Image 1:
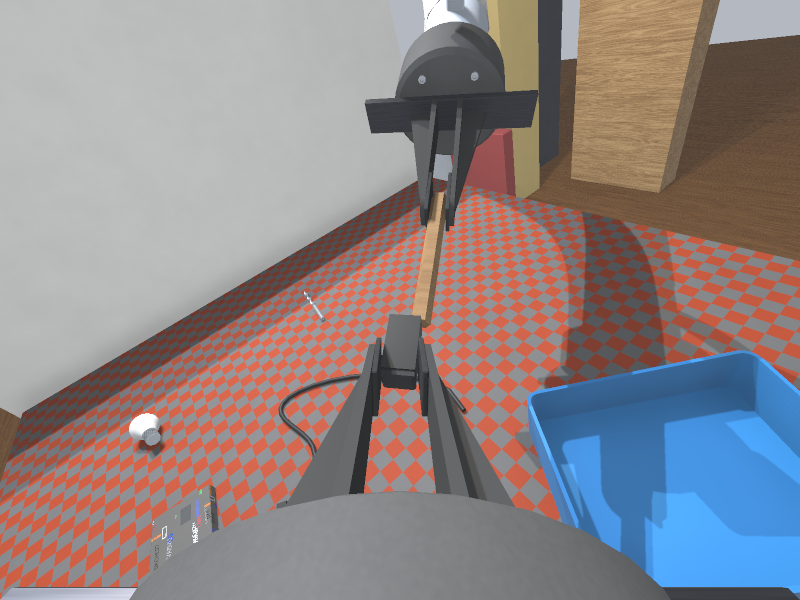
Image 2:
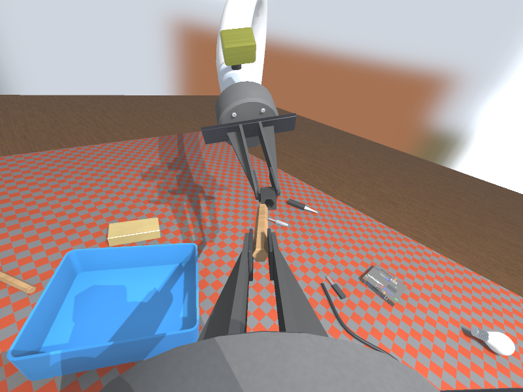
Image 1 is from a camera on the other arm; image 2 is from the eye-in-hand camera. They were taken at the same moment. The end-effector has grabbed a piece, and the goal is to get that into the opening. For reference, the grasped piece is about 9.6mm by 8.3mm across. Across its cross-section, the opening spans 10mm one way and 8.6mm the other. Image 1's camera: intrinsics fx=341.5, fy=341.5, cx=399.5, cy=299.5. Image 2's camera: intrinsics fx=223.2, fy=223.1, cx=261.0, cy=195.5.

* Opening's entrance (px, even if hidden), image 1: (406, 322)
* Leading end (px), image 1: (420, 323)
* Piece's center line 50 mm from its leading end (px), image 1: (433, 241)
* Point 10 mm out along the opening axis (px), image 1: (408, 304)
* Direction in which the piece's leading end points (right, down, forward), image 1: [-0.17, 0.86, -0.48]
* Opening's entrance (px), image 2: (268, 203)
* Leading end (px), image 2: (262, 208)
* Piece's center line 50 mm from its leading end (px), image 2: (261, 230)
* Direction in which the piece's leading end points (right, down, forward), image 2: [0.02, -0.28, 0.96]
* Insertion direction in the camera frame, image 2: [-0.03, -0.38, 0.93]
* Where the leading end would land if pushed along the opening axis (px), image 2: (262, 207)
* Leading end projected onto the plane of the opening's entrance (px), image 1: (420, 327)
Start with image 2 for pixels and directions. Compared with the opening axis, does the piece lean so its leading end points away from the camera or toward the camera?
Away
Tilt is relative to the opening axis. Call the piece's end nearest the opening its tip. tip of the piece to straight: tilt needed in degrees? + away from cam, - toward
-6.4°
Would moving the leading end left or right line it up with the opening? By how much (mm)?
Right, 6 mm
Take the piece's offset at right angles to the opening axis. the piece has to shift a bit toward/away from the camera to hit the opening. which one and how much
toward, 3 mm
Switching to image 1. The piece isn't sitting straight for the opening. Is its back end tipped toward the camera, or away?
Toward
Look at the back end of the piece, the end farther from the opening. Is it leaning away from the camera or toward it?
Toward it
